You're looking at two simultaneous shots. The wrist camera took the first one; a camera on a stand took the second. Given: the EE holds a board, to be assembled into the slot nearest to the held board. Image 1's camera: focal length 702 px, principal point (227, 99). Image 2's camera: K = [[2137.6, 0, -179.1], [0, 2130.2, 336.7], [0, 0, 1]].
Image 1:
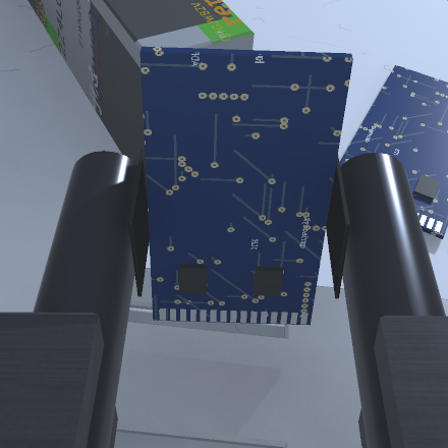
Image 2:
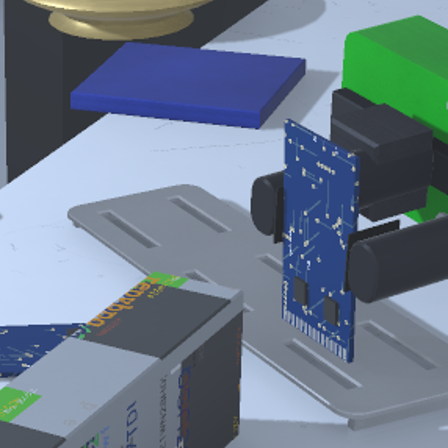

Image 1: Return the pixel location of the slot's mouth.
(204, 318)
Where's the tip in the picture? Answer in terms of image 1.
(231, 320)
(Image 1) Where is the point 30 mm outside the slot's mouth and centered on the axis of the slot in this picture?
(213, 223)
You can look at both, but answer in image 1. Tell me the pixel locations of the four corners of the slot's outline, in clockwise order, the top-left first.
(125, 302), (285, 319), (285, 335), (122, 318)
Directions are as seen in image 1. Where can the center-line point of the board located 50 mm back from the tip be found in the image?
(242, 123)
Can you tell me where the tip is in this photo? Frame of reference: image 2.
(316, 340)
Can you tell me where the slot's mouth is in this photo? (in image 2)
(319, 362)
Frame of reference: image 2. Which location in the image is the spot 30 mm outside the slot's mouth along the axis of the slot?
(324, 266)
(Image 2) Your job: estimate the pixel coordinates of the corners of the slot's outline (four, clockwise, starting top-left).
(281, 341), (293, 338), (359, 385), (348, 388)
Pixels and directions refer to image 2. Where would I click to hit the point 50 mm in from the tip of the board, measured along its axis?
(320, 182)
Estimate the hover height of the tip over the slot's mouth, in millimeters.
4 mm
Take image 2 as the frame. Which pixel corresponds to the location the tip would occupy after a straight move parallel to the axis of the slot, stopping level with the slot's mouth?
(316, 353)
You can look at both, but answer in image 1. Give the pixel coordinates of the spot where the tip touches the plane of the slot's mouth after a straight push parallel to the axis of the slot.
(230, 331)
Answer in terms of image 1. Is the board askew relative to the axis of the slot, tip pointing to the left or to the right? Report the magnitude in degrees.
right, 2.7°
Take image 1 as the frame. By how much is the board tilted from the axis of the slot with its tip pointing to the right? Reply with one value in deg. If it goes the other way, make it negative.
2.7
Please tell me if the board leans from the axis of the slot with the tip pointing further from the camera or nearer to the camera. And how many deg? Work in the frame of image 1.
nearer, 3.4°
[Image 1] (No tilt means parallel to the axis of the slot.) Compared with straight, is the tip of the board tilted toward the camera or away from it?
The tip is tilted 3.4° toward the camera.
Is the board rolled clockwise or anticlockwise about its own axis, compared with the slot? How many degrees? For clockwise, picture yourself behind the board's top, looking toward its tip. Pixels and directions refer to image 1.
anticlockwise, 3.3°
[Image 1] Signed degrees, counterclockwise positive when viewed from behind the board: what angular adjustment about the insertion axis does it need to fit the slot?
-3.3
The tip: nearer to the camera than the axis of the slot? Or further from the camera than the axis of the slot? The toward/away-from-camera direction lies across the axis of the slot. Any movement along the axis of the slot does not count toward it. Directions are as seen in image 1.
nearer
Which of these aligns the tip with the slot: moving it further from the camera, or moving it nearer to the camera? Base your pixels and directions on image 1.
further
